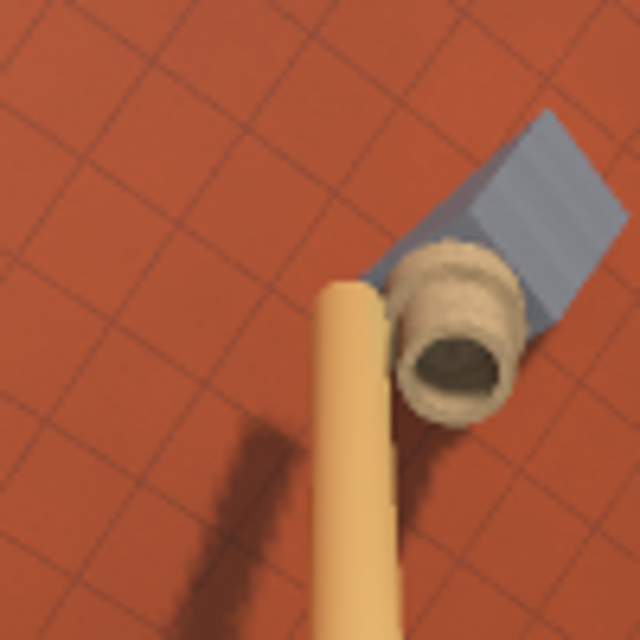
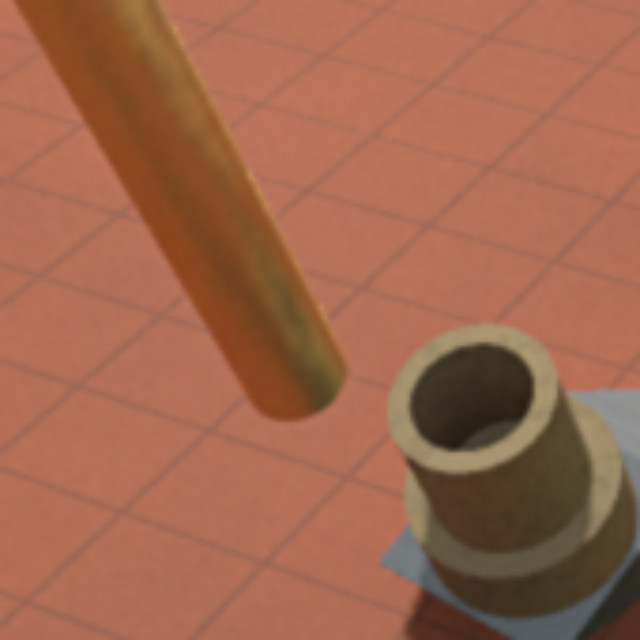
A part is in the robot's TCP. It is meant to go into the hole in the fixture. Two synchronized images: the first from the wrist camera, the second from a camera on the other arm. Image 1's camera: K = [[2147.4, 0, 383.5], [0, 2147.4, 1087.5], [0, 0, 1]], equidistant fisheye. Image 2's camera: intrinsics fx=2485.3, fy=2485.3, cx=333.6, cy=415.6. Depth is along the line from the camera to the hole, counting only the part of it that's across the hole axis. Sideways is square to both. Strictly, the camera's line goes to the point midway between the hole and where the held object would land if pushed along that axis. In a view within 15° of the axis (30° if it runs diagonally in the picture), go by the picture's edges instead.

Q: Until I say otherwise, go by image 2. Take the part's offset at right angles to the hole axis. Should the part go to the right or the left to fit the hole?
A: It should go to the right.
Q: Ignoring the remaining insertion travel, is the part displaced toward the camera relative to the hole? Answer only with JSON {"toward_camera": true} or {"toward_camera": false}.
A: {"toward_camera": false}
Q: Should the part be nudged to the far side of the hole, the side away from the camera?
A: No
